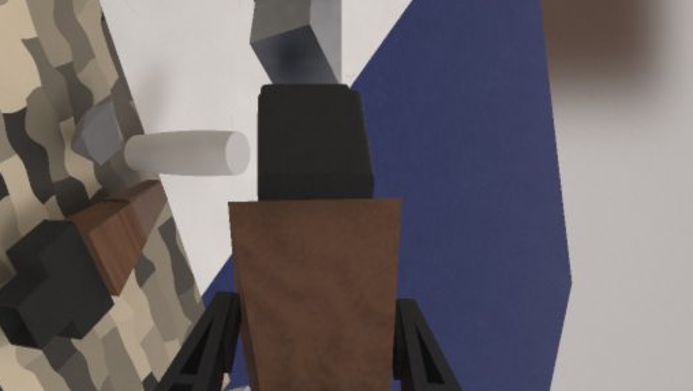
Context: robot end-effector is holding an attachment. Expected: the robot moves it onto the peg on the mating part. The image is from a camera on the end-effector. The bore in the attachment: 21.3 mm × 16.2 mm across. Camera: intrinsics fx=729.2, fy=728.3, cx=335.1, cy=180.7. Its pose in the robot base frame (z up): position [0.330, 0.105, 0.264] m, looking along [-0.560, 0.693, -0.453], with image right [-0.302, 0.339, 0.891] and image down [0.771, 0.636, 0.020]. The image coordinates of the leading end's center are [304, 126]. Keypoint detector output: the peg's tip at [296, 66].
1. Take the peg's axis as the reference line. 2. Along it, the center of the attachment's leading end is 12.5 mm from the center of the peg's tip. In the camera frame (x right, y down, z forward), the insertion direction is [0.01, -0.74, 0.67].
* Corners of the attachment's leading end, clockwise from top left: [260, 83], [349, 82], [343, 165], [263, 167]
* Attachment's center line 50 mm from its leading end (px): [316, 306]
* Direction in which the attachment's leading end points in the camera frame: [-0.07, -0.69, 0.72]
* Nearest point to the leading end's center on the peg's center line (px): [294, 102]
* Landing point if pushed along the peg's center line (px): [306, 90]
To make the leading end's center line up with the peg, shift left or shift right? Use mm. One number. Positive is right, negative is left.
-3
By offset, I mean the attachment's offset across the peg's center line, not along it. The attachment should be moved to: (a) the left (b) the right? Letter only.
a
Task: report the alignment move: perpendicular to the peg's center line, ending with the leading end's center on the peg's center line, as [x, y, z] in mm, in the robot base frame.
[-0.2, -7.4, 0.5]
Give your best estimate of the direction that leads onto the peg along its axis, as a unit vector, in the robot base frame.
[-0.95, 0.00, -0.32]
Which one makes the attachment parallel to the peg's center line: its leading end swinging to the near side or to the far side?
Near side
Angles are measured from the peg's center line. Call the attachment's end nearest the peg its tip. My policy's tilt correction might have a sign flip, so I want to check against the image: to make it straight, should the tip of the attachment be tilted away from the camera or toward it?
The tip should be tilted toward the camera.
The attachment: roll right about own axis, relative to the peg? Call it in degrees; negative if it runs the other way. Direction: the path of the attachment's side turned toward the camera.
23
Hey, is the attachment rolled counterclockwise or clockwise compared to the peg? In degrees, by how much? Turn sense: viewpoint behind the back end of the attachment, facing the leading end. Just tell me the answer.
Clockwise, 23°
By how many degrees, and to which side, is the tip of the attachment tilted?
4° to the left
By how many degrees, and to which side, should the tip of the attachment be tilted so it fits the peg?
4° to the right
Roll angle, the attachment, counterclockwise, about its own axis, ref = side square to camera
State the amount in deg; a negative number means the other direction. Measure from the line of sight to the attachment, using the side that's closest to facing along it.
-4
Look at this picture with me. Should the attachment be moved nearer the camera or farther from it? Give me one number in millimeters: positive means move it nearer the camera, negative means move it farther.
+7 mm
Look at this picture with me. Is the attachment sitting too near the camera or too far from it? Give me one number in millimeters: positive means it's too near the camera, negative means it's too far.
-7 mm
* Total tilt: 6°
